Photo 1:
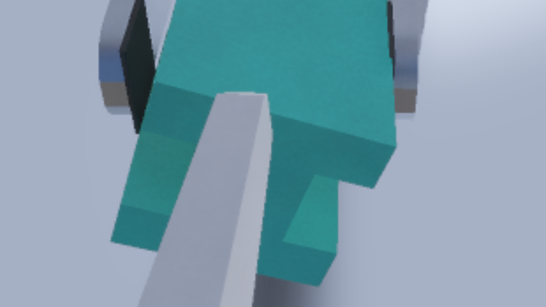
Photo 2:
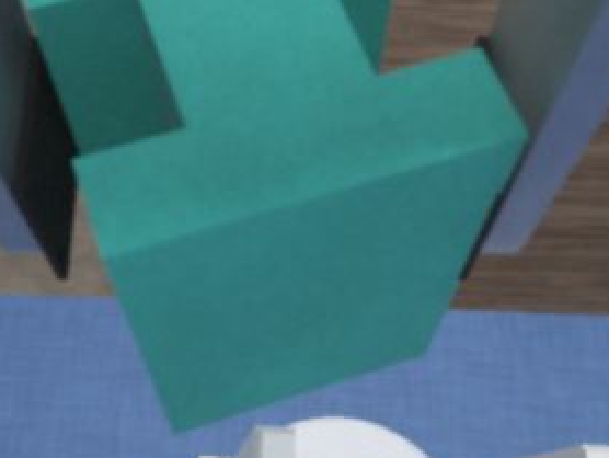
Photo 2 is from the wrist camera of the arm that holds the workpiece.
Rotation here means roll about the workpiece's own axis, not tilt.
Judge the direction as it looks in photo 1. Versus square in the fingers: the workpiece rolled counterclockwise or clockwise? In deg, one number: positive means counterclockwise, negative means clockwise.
-18.8

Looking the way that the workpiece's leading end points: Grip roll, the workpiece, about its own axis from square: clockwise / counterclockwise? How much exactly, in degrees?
Counterclockwise, 18.8 degrees
